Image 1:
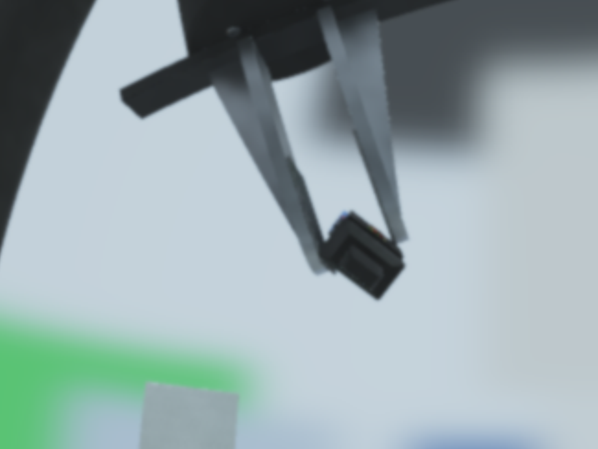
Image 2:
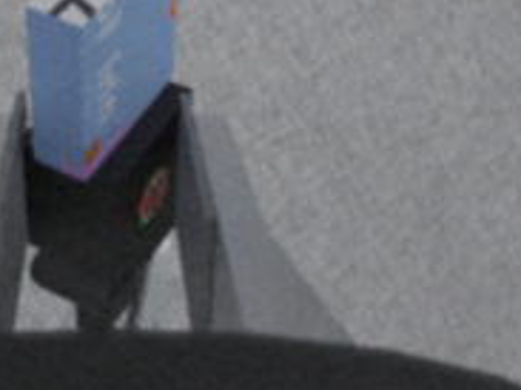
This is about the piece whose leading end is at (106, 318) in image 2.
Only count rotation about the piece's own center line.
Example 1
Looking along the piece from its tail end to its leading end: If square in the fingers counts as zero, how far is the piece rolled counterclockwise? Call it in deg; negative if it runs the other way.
-31.1

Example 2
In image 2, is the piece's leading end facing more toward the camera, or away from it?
away
